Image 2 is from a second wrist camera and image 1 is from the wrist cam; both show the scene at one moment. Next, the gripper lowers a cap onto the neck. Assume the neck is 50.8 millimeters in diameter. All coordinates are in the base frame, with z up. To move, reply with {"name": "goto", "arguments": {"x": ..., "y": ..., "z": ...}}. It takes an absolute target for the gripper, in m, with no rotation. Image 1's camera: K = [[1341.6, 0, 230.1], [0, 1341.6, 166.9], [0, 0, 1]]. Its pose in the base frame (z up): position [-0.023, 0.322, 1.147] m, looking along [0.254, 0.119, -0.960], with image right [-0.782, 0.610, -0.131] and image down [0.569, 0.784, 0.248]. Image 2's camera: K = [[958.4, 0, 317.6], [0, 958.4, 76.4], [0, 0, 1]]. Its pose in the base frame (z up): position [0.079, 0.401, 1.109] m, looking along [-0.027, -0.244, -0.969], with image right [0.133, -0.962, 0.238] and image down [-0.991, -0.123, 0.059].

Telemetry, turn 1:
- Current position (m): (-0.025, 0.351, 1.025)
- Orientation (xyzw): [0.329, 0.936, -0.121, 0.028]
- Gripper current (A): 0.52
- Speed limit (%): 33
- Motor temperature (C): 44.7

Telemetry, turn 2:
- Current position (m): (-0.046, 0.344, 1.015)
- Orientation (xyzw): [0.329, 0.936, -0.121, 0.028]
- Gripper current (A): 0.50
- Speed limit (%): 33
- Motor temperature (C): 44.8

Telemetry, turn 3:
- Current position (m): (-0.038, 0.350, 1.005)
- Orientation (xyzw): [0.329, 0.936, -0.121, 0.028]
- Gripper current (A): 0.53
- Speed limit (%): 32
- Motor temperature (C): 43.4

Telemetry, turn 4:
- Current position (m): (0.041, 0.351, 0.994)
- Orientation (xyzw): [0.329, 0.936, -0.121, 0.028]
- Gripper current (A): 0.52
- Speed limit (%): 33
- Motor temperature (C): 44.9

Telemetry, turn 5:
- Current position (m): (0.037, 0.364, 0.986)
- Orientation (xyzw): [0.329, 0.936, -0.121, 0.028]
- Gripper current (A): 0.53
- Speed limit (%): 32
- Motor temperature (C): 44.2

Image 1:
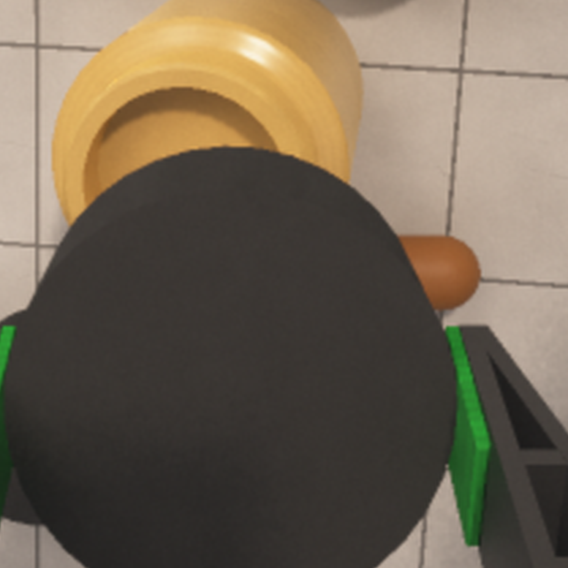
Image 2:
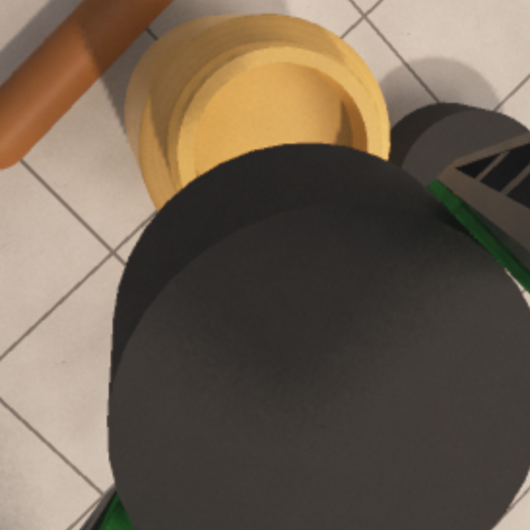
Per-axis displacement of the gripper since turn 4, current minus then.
(-0.004, 0.013, -0.008)

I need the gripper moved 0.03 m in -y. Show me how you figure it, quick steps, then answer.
Now at (0.037, 0.364, 0.986)
Move by (0.000, -0.030, 0.000)
x: 0.037 + 0.000 = 0.037
y: 0.364 - 0.030 = 0.334
z: 0.986 + 0.000 = 0.986
So: {"name": "goto", "arguments": {"x": 0.037, "y": 0.334, "z": 0.986}}

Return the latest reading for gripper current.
0.53 A

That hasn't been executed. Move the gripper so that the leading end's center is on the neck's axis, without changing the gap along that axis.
{"name": "goto", "arguments": {"x": 0.053, "y": 0.352, "z": 0.986}}
